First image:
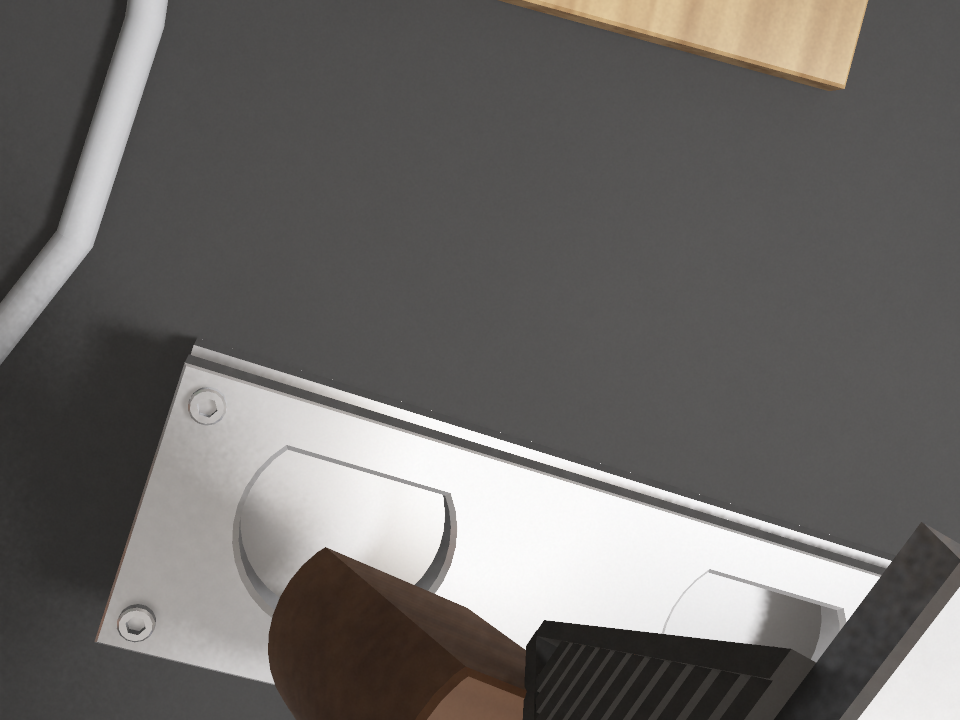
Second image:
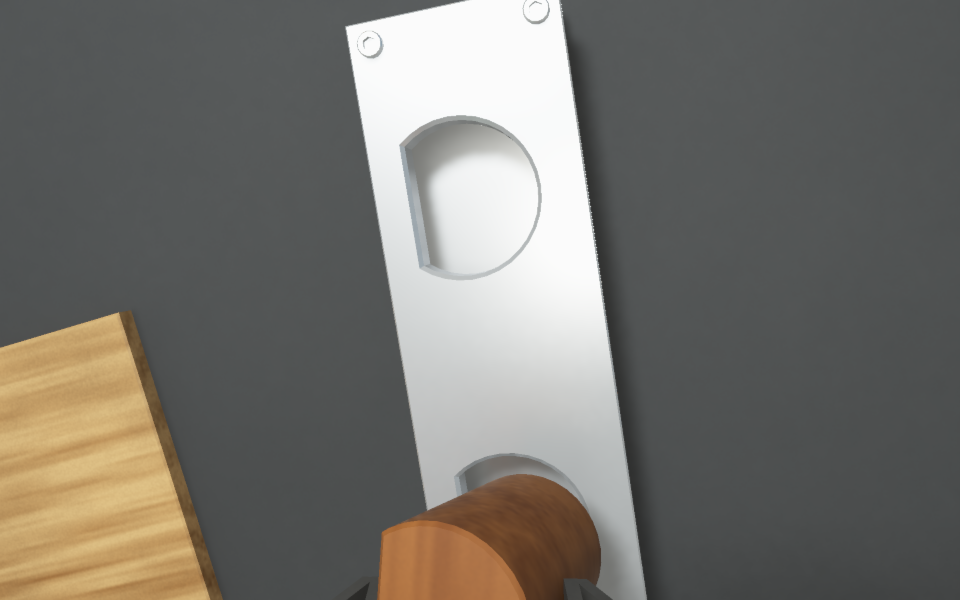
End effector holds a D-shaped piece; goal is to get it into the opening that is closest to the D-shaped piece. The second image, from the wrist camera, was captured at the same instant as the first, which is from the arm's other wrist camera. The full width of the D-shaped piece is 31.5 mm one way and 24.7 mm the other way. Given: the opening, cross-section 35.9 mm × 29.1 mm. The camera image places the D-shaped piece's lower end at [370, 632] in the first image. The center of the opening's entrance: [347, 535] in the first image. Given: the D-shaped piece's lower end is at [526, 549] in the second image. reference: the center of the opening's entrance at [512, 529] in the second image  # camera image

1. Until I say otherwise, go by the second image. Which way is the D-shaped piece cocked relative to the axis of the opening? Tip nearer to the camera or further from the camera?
further

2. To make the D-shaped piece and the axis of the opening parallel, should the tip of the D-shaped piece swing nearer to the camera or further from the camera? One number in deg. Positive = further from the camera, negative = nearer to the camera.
-8

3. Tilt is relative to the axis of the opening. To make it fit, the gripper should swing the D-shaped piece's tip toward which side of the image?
Left

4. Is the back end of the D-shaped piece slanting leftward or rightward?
It slants leftward.

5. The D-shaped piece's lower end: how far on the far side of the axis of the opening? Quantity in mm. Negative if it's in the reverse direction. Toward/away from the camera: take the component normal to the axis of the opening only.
-6.4

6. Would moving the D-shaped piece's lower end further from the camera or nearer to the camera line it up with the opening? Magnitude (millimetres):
further, 6.4 mm

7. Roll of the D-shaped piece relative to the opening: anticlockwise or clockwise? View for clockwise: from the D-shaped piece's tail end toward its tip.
clockwise
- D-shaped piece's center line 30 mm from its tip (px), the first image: [449, 709]
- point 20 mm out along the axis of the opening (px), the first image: [354, 581]
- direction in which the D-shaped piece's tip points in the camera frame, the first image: [-0.42, -0.08, 0.90]
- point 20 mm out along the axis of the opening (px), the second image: [502, 567]
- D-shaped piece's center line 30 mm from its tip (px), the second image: [478, 590]
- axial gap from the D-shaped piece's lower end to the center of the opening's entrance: 22.3 mm
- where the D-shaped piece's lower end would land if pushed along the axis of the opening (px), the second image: [535, 509]
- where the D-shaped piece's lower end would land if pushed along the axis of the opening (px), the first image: [360, 575]

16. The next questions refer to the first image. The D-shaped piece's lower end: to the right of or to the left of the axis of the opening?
right

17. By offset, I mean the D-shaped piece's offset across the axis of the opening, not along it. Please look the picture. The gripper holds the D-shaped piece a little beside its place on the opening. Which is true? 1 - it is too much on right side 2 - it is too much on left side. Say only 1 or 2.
1
